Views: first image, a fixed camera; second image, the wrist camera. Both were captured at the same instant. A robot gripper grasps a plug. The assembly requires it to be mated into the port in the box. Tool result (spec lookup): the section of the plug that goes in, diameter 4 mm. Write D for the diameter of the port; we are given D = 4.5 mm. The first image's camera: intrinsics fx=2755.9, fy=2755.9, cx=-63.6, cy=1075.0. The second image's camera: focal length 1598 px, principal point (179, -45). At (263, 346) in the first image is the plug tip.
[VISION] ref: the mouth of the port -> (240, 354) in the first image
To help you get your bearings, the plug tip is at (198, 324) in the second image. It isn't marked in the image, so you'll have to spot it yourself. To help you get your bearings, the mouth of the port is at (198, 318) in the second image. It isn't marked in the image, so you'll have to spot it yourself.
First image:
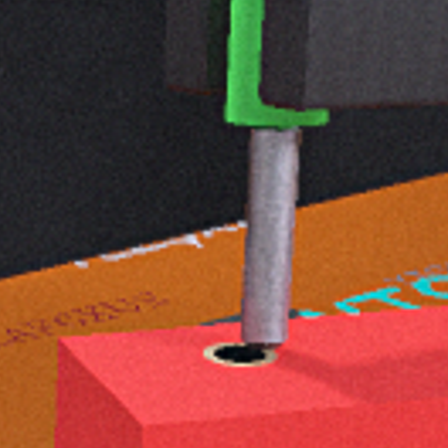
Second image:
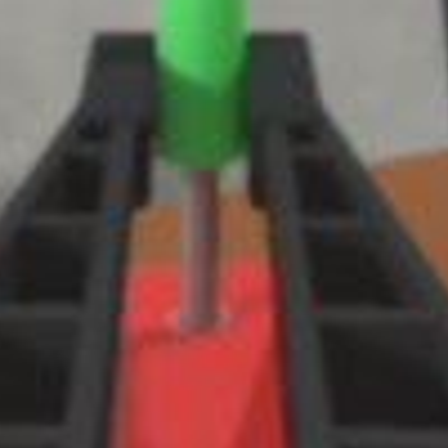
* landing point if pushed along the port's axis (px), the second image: (199, 327)
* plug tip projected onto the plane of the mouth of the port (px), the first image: (262, 350)

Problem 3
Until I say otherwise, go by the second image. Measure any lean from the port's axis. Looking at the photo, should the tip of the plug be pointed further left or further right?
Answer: It should be pointed further right.

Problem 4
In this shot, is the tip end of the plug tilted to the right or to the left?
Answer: It's tilted to the left.

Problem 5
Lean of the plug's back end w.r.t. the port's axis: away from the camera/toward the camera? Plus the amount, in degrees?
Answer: 4.2° toward

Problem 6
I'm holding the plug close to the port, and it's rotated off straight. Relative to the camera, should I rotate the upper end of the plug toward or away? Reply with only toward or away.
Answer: away
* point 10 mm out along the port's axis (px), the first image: (248, 234)

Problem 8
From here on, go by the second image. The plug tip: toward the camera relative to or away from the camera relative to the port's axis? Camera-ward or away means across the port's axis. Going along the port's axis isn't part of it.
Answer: toward

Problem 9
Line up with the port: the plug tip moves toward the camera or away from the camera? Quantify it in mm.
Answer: 2.2 mm away
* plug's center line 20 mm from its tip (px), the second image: (199, 132)
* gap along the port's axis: 0.4 mm
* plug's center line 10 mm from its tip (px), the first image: (270, 223)
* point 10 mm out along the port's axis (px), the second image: (185, 223)
